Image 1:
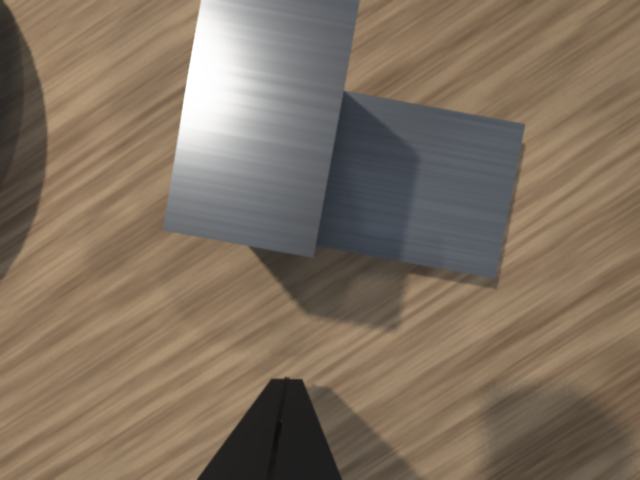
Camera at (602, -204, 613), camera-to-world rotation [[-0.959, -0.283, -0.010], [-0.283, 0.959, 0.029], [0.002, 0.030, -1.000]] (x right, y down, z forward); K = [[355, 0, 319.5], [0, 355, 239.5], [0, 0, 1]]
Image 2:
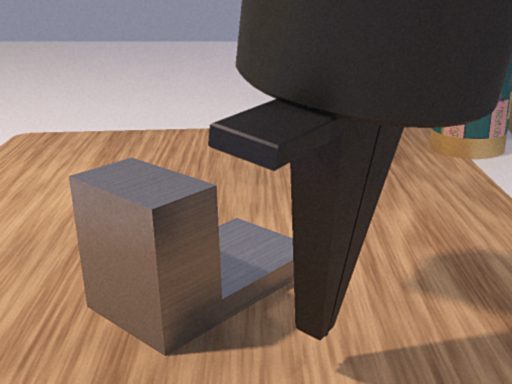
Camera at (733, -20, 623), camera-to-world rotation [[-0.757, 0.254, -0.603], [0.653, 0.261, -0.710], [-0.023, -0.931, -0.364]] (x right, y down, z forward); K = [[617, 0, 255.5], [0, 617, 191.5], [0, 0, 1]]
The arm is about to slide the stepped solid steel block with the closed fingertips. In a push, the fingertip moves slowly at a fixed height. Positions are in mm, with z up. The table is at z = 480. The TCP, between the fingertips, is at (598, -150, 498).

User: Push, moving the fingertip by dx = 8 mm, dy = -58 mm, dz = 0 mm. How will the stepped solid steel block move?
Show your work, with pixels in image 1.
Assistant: The push goes from (287, 390) to (313, 214).
In image 1, it goes mostly up.
The center of mass is at (321, 159).
The push's line passes through the center of mass.
Pushing up, through the center of mass, slides it with almost no turn.
Answer: It slides along with almost no turn.
